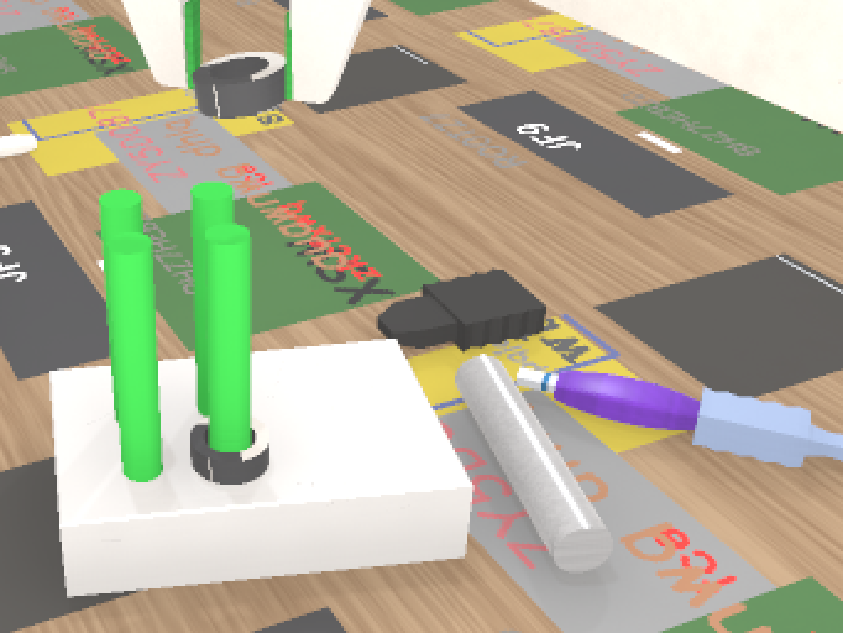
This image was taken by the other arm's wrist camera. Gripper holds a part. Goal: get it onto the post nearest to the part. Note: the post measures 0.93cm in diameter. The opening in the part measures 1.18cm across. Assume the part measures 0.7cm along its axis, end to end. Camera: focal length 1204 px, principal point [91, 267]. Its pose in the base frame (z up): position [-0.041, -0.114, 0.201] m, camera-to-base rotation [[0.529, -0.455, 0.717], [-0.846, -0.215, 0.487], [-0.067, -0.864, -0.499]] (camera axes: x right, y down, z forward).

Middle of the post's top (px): [227, 234]
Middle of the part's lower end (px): [243, 101]
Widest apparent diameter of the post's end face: 46 px
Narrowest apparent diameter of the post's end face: 22 px
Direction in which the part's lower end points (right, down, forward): [0.20, 0.88, 0.44]
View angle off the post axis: 61 degrees
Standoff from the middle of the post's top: 29.0 mm
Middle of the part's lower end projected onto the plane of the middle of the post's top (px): [244, 232]
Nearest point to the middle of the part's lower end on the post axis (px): [225, 102]
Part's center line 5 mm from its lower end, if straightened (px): [243, 76]

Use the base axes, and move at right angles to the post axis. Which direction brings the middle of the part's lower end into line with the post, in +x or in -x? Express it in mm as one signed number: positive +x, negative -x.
-2.0

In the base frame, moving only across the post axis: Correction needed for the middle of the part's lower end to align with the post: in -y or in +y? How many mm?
2.9 mm +y

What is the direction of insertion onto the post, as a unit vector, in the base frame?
[0.00, 0.00, -1.00]

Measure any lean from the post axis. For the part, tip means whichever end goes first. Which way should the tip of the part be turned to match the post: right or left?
Left

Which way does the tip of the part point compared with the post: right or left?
Right

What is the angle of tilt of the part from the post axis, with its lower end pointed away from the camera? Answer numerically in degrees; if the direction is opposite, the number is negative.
-3
